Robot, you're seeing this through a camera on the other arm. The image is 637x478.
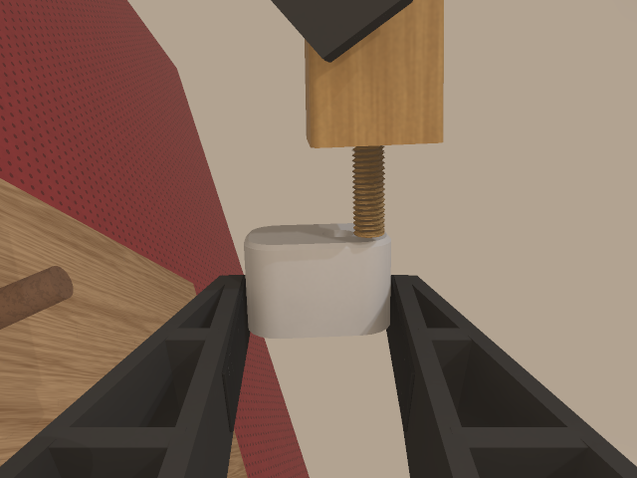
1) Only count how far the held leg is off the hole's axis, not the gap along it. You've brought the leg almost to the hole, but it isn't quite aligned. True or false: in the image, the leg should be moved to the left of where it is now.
True
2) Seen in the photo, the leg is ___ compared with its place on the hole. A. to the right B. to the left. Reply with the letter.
A
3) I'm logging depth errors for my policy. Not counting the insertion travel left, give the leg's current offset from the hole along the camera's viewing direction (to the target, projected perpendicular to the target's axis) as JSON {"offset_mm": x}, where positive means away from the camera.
{"offset_mm": -6.7}
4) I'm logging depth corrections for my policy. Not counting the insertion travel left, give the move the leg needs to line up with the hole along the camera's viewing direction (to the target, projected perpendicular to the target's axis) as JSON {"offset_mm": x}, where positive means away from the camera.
{"offset_mm": 6.7}
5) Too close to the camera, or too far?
Too close.
